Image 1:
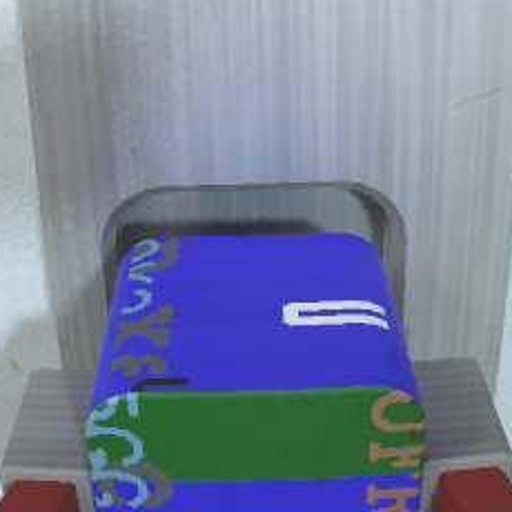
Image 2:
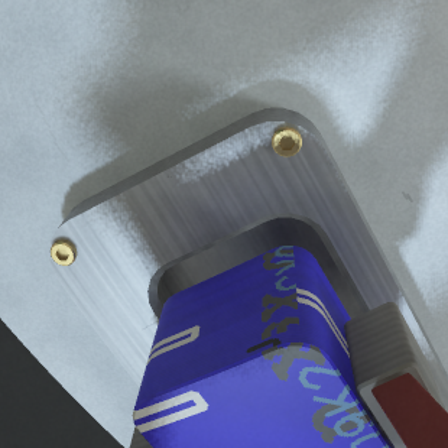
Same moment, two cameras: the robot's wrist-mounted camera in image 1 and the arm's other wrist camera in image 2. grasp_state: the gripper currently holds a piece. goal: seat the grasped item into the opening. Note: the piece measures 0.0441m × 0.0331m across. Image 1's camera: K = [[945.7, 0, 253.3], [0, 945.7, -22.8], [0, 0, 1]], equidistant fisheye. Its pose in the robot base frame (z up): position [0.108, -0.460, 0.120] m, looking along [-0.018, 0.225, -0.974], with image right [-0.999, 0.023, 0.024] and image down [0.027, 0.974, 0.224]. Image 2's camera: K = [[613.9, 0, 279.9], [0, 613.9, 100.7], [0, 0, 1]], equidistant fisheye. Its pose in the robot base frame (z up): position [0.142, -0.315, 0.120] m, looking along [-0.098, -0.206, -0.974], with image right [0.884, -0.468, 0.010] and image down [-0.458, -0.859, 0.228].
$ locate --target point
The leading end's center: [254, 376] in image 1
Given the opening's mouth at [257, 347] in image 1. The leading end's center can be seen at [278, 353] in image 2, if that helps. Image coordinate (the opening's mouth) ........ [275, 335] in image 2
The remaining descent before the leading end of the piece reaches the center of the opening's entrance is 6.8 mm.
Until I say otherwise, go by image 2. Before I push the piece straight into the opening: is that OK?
Yes. It's lined up and straight, so guide it straight in.

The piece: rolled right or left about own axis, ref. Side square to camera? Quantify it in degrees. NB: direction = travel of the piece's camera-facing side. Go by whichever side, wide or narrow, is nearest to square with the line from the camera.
Left, 27°
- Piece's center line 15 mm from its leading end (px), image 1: [256, 449]
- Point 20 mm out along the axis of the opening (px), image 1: [261, 440]
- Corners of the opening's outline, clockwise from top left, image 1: [109, 198], [396, 189], [381, 465], [138, 473]
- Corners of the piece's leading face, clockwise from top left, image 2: [153, 304], [300, 236], [392, 391], [260, 444]
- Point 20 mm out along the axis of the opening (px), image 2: [276, 395]
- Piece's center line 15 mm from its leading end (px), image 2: [279, 400]
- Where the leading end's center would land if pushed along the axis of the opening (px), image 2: [278, 334]
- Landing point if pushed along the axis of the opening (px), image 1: [253, 347]
